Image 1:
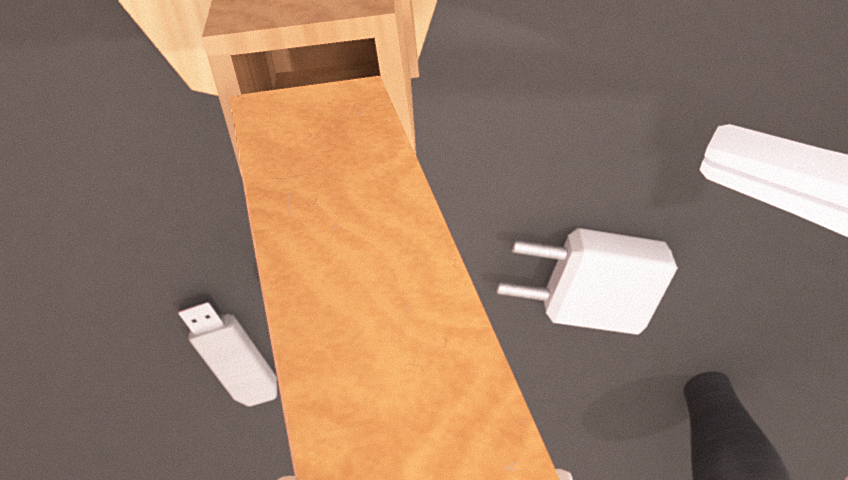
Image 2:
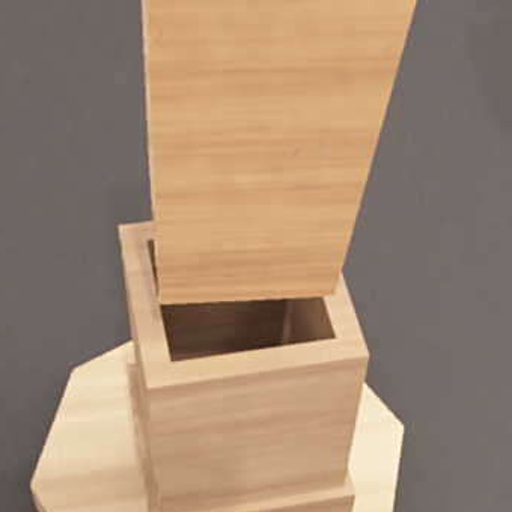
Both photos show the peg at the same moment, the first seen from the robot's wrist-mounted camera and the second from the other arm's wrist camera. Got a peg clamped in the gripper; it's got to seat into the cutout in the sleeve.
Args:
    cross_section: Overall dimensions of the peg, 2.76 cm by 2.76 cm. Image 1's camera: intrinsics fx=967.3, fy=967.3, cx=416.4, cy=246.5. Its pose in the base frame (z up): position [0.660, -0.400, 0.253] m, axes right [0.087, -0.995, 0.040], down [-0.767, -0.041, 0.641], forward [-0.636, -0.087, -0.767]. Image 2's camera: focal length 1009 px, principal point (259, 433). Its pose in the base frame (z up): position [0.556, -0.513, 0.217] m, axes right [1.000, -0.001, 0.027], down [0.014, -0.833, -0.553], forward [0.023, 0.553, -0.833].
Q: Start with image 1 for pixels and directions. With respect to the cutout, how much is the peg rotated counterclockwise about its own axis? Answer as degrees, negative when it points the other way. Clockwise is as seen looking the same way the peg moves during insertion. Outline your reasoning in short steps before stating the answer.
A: Across its tip, its midline runs from (239, 160) to (383, 139)
Matched to the cutout, that would run from (241, 166) to (382, 133)
So it's rolled about 6° clockwise
=> -6
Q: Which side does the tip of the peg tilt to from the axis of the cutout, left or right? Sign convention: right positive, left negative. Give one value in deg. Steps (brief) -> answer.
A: Tip at (312, 150)
50 mm back along its center line: (363, 324)
If it were straight, that would be at (298, 337)
The difference has a component of 63.7 px right
At about 6.67 px/mm, that's 63.7 / 6.67 = 9.6 mm
Its back end leans asin(9.6 / 50) = 11° that way, so its tip points left
=> -11
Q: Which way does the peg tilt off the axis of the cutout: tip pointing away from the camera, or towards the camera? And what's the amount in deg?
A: 3° away
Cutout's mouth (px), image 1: (315, 108)
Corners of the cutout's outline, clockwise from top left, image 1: (230, 55), (374, 37), (393, 157), (262, 172)
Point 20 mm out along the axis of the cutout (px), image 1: (311, 165)
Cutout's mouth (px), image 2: (238, 287)
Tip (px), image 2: (239, 225)
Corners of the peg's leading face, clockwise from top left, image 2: (148, 158), (314, 152), (334, 295), (158, 304)
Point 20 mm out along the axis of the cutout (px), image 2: (239, 202)
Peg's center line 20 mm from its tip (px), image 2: (247, 145)
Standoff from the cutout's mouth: 14.9 mm
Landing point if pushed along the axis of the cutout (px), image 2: (238, 287)
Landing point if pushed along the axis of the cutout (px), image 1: (315, 108)
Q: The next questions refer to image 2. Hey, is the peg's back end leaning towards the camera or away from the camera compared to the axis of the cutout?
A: Towards
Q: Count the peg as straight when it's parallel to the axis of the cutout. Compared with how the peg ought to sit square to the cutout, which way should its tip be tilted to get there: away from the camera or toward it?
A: Toward it
